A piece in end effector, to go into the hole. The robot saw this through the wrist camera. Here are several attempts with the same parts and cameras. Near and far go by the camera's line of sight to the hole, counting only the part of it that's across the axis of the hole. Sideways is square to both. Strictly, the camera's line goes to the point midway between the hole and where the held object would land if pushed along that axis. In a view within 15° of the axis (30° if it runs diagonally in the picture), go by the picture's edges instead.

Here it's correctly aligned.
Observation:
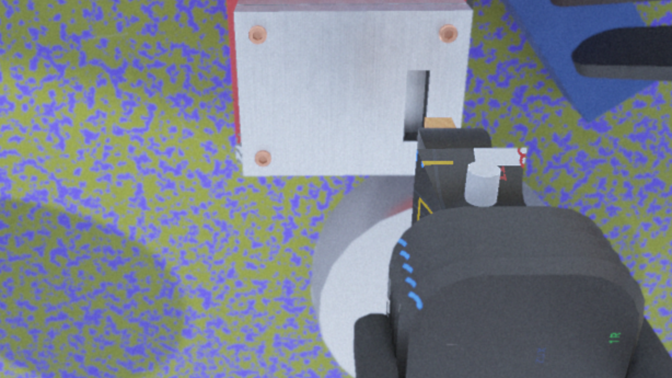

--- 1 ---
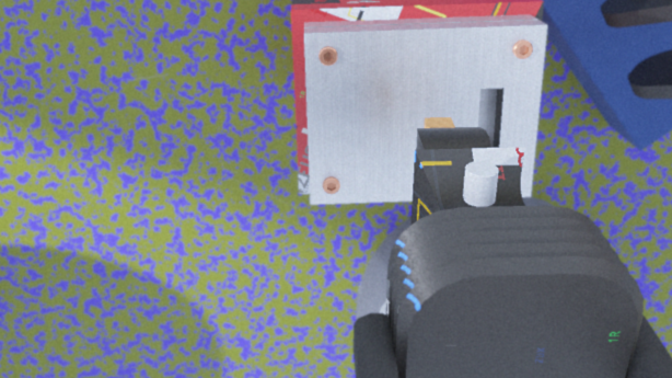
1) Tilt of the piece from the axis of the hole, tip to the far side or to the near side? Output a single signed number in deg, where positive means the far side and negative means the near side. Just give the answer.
-3.9

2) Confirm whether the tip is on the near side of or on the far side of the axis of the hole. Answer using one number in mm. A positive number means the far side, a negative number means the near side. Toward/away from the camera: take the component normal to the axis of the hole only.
-10.4

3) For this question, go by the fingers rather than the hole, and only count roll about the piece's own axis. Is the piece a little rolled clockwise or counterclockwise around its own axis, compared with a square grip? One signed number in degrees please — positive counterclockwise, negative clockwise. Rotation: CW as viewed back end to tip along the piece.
1.0
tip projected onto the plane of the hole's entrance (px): (419, 123)
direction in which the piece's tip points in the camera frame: [-0.01, -0.44, 0.90]
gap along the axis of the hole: 17.2 mm

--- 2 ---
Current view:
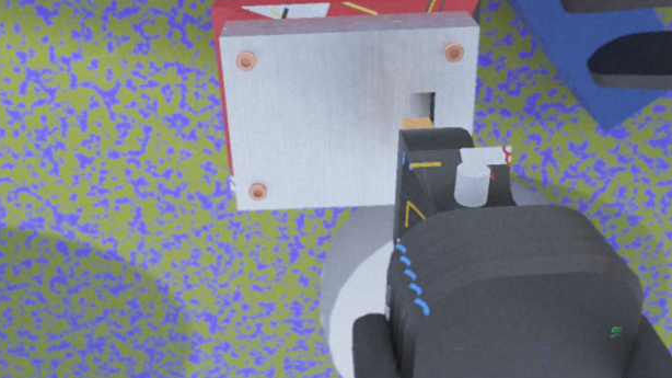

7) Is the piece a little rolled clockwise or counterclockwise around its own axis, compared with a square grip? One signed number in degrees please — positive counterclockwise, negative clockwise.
0.0
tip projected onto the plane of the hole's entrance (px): (403, 132)
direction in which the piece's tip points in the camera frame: [-0.09, -0.44, 0.89]
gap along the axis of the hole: 9.4 mm

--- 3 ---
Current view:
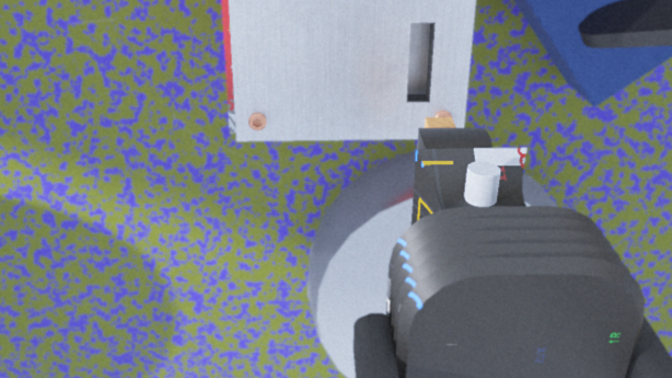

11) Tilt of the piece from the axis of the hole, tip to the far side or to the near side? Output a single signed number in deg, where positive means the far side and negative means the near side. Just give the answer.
-2.0

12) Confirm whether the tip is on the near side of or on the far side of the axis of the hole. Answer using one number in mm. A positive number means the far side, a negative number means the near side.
12.8

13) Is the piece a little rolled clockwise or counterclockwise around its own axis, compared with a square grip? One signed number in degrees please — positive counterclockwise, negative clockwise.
0.0
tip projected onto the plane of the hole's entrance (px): (418, 118)
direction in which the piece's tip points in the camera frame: [-0.01, -0.44, 0.90]
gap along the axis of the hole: 18.7 mm

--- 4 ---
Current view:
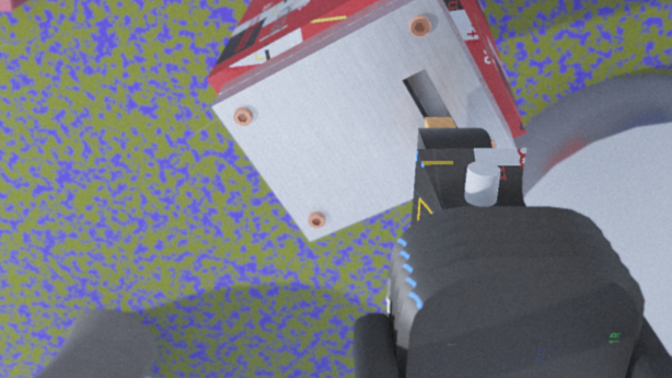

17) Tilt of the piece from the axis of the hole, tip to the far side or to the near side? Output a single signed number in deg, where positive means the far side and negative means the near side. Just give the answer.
2.6

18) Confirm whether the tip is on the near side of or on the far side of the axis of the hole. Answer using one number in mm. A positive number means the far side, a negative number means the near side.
6.3

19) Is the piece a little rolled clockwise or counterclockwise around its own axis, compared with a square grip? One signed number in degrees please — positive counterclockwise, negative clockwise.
0.0
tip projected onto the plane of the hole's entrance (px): (430, 134)
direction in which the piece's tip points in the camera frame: [-0.01, -0.44, 0.90]
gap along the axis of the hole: 7.0 mm

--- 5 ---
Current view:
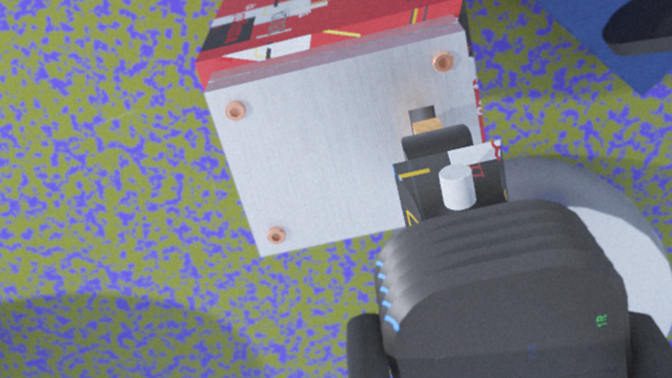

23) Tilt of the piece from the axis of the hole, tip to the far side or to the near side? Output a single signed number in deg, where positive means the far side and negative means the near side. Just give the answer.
0.2

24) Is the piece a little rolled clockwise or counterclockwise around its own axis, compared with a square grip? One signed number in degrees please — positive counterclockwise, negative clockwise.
13.8
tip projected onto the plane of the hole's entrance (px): (428, 146)
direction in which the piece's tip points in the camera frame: [-0.01, -0.44, 0.90]
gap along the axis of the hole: 2.4 mm

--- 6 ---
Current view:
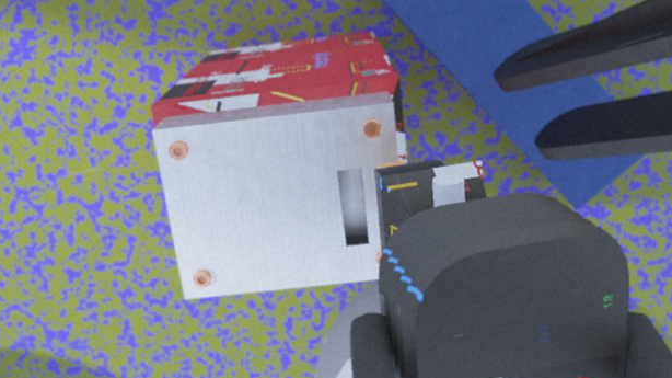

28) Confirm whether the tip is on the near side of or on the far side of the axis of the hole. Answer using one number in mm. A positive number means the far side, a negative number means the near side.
-4.3

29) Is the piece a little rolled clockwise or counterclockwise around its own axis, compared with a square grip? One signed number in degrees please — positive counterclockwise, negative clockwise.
5.7
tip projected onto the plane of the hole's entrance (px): (384, 185)
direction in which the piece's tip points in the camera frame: [-0.16, -0.25, 0.95]
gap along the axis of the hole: 8.5 mm

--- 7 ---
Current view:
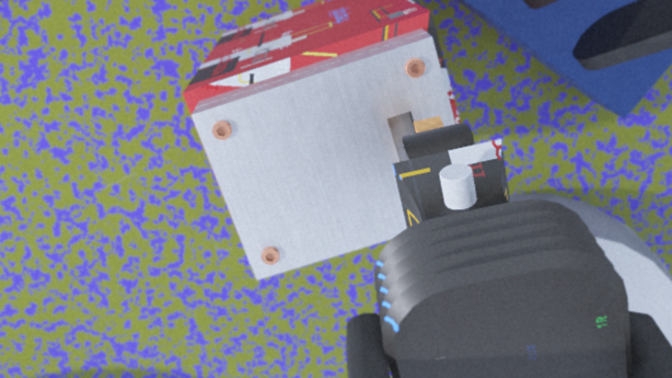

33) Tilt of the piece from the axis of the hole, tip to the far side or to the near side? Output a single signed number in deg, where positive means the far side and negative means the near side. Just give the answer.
-7.0

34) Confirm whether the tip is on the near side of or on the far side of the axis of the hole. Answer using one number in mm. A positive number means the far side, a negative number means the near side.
-1.1

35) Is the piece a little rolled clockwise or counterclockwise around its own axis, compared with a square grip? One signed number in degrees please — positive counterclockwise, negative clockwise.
13.9
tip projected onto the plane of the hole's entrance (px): (425, 140)
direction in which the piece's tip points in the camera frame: [-0.01, -0.44, 0.90]
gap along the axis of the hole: 7.0 mm
